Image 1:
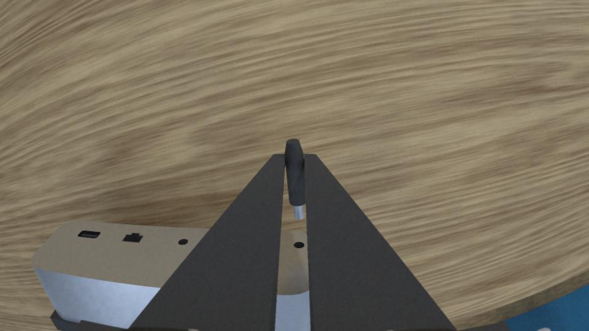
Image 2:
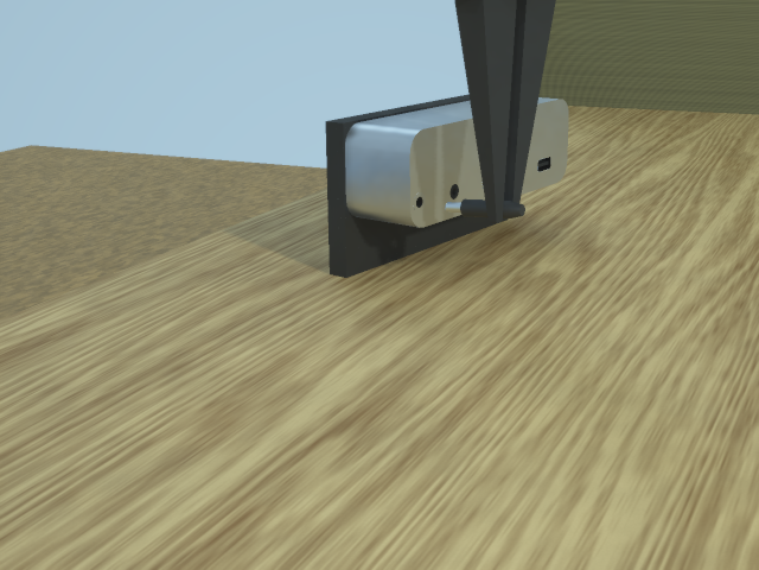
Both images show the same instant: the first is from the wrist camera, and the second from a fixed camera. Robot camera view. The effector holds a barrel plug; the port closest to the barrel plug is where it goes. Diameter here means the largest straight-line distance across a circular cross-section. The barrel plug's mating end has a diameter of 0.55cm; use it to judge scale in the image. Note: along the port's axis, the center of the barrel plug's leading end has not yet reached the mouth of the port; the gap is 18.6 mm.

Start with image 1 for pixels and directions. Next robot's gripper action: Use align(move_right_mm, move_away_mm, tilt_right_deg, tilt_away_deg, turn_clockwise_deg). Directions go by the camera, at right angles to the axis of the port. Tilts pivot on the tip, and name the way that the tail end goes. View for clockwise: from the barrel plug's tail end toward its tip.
align(-0.2, -0.3, 4, 4, 0)
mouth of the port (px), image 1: x=299, y=245
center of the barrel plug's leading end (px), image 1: x=299, y=217
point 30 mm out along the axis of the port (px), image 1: x=299, y=199
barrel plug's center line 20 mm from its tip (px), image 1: x=296, y=186
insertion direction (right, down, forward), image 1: [0.00, 0.92, 0.40]
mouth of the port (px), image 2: x=419, y=202
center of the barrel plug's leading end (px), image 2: x=446, y=207
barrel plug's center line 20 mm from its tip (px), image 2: x=479, y=208
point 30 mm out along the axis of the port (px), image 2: x=464, y=209
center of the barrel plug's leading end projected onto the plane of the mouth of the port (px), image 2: x=419, y=202
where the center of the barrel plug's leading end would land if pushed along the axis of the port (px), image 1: x=299, y=244
